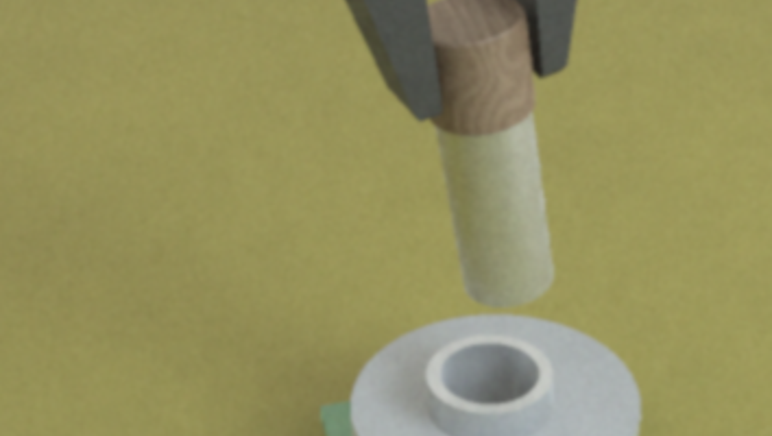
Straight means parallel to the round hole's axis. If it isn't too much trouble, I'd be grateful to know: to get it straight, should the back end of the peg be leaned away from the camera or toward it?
Away

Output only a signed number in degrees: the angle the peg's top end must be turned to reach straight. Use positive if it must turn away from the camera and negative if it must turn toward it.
3

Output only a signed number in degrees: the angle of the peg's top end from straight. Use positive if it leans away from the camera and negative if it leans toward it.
-3

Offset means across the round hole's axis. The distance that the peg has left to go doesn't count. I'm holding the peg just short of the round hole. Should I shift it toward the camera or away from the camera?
I should shift it toward the camera.

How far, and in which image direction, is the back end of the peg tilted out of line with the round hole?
8° to the left

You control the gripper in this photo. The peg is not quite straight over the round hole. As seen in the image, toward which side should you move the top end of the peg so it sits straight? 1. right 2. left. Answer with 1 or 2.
1

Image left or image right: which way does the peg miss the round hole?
Image right

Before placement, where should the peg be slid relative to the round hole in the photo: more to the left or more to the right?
It should be slid more to the left.

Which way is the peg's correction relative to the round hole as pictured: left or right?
Left
